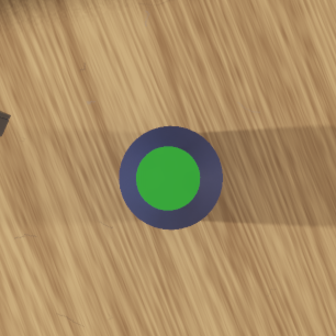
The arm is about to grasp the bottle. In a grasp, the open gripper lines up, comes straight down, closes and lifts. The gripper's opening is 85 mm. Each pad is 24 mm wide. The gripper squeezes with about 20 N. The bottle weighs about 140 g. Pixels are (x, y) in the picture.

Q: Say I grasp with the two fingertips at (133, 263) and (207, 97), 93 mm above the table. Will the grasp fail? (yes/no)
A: no
